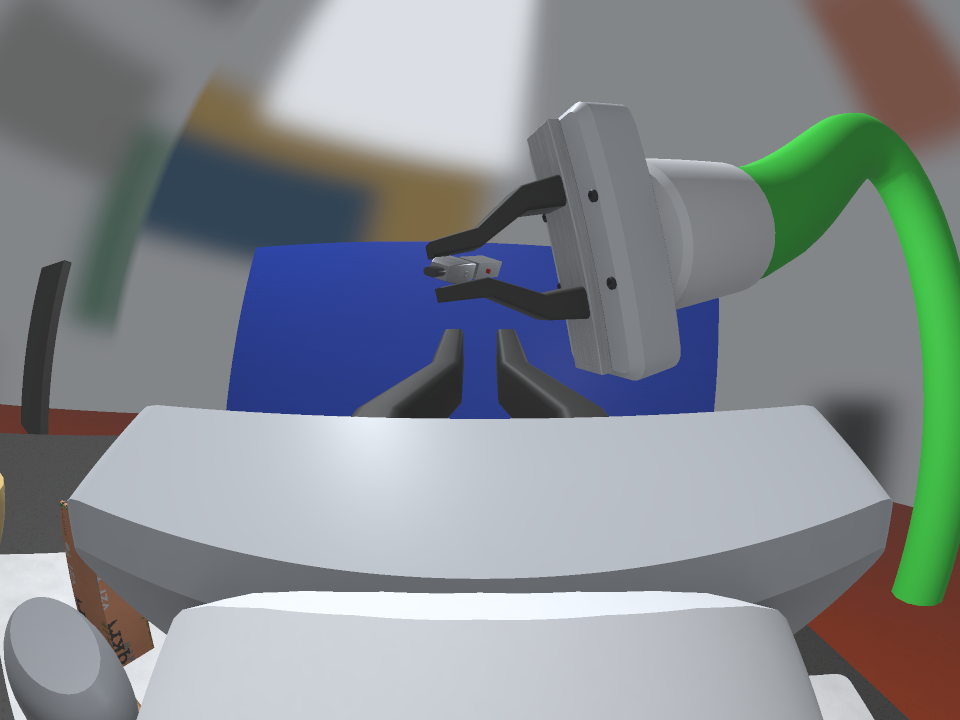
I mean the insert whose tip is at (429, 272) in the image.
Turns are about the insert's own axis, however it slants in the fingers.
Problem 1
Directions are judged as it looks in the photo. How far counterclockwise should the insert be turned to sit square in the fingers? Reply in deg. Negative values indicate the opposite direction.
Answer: 30

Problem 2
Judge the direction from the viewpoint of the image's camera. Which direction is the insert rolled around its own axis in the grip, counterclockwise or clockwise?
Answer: Clockwise

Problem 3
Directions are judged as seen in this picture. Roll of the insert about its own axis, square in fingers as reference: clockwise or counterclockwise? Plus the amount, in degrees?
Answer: Clockwise, 30 degrees

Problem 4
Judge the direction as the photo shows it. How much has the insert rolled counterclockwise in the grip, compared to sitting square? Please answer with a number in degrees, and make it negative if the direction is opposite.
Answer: -30
